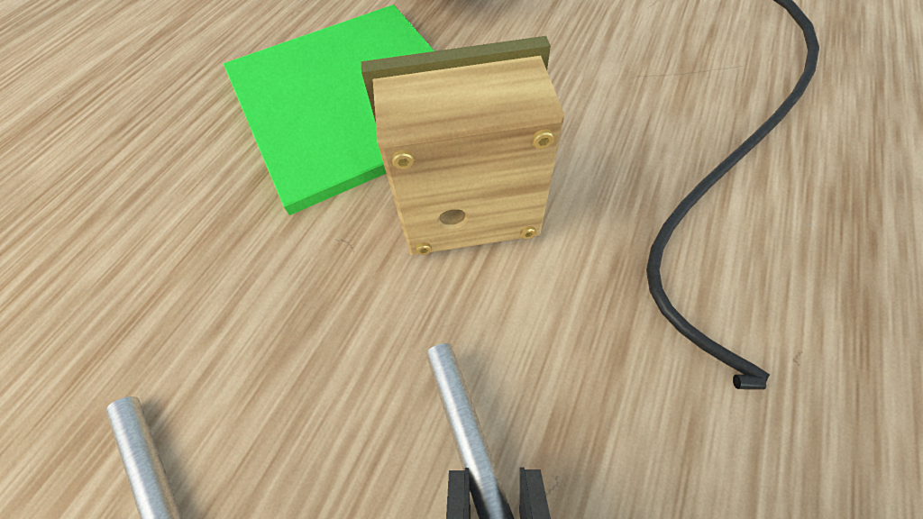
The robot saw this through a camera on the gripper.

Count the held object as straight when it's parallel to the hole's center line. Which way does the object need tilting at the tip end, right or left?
Right
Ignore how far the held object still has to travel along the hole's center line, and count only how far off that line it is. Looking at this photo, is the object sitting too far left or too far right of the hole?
It's sitting too far left.
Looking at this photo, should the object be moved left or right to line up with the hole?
It should be moved right.
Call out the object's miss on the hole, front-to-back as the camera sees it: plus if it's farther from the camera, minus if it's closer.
+12.3 mm
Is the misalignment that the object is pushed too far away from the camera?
Yes
